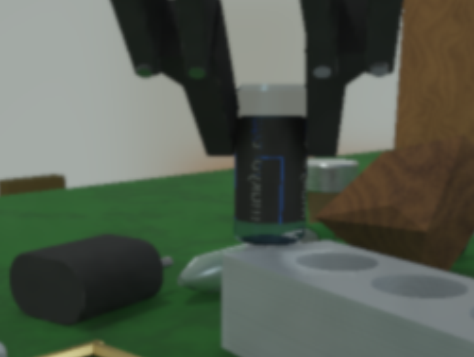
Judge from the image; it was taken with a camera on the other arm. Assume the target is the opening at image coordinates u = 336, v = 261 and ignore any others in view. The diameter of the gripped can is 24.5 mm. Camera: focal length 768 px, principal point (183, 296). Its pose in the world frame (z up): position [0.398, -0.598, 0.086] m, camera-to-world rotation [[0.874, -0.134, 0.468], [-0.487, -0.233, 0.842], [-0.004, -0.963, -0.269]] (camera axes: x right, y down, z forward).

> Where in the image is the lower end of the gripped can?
(268, 240)

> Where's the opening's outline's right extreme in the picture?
(379, 262)

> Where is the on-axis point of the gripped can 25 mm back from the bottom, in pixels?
(270, 167)

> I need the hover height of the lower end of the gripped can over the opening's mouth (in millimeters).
1.3

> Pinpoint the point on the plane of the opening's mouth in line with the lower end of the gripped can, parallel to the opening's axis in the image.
(268, 243)

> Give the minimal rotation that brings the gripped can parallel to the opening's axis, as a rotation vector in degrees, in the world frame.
[0, 0, 0]

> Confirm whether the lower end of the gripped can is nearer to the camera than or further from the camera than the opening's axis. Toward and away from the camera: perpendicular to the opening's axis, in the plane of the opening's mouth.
Further

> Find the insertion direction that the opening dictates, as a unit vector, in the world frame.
[0.00, 0.00, -1.00]
